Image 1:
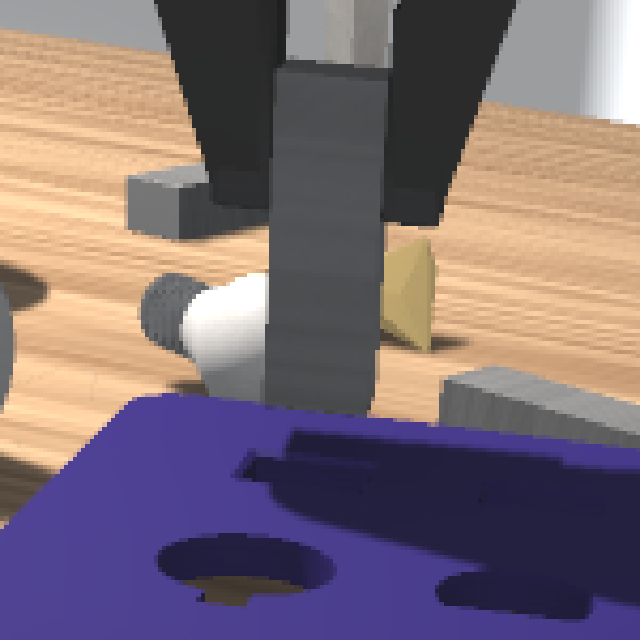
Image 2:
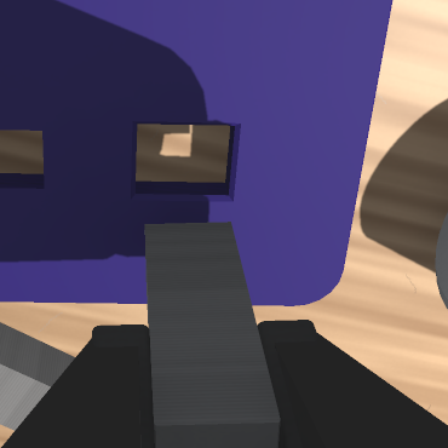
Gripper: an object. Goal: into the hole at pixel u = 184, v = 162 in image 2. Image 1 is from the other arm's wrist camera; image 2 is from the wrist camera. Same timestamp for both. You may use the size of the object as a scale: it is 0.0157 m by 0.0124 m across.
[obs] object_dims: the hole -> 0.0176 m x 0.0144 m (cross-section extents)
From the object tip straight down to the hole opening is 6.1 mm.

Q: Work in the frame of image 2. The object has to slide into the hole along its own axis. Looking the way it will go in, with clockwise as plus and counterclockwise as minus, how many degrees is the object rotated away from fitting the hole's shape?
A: -3°

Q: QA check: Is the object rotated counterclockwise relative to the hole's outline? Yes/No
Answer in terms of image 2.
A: Yes

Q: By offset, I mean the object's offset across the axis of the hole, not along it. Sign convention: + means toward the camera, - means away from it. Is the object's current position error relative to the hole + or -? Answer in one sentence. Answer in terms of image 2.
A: The error is -.

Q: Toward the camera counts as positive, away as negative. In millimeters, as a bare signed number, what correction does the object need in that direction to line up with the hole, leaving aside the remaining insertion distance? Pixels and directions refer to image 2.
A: 15.1
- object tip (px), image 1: (319, 401)
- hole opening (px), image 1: (306, 470)
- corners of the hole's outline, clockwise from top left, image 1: (256, 449), (373, 463), (357, 492), (236, 477)
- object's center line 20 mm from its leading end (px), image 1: (327, 265)
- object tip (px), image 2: (187, 251)
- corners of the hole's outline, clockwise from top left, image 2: (137, 126), (235, 127), (229, 197), (135, 196)
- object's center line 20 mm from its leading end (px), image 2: (197, 320)
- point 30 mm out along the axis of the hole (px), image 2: (199, 255)
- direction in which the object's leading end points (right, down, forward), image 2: [0.00, -0.44, 0.90]
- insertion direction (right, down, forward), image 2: [0.00, -0.44, 0.90]
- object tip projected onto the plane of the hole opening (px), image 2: (185, 233)
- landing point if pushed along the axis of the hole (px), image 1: (317, 441)
